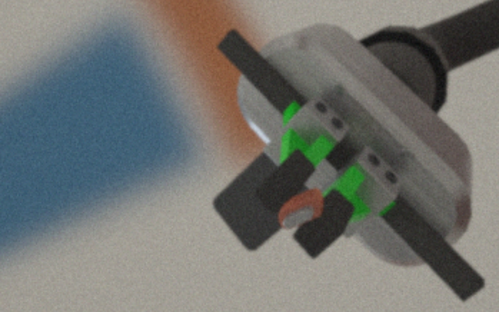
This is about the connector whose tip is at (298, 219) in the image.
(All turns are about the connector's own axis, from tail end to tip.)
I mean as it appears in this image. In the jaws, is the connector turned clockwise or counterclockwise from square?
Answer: clockwise
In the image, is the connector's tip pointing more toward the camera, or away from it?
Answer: toward
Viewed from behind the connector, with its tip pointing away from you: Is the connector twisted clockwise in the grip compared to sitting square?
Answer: no
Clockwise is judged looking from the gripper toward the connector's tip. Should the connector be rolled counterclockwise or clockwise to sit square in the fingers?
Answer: clockwise
